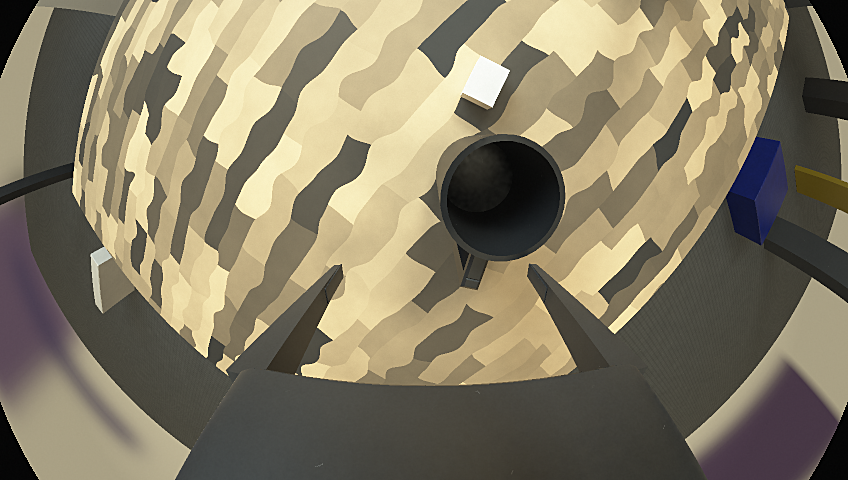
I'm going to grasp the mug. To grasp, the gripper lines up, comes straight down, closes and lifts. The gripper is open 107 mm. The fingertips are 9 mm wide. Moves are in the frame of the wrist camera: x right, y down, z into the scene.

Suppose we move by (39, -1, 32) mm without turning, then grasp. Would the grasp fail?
No.
